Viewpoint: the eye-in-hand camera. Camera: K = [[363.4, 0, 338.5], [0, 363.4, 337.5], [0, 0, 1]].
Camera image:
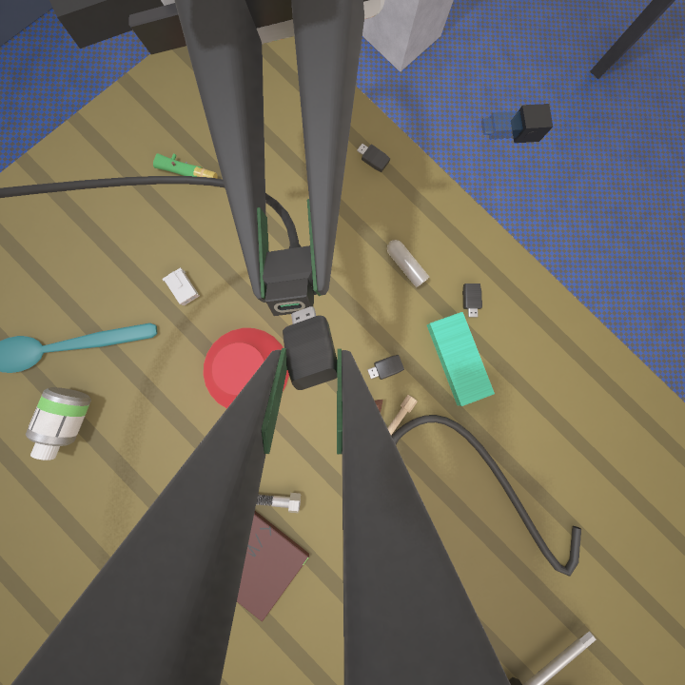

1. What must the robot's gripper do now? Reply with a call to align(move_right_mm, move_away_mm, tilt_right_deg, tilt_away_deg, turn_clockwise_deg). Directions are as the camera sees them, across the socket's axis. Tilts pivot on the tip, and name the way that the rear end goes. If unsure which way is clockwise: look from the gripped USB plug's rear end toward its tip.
align(-4.6, 1.7, -10, 7, 6)
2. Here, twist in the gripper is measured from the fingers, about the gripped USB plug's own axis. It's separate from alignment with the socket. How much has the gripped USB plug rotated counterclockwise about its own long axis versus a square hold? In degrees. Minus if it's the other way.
17
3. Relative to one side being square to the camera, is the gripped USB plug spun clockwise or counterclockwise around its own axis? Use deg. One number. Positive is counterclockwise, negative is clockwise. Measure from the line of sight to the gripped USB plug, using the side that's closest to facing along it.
14
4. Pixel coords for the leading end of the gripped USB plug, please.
(302, 311)
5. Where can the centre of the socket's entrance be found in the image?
(289, 306)
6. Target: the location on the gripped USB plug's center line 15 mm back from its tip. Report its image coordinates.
(309, 346)
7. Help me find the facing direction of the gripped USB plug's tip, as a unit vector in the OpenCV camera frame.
[-0.19, -0.76, 0.62]
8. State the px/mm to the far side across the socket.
1.8
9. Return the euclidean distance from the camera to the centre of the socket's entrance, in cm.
12.6 cm
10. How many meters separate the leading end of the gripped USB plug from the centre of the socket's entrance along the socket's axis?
0.003 m
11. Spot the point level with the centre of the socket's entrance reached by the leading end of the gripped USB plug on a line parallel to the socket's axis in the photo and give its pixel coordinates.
(303, 304)
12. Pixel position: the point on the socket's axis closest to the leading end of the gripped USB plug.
(288, 313)
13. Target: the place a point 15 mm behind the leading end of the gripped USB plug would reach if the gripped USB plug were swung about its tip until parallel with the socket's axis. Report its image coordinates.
(300, 349)
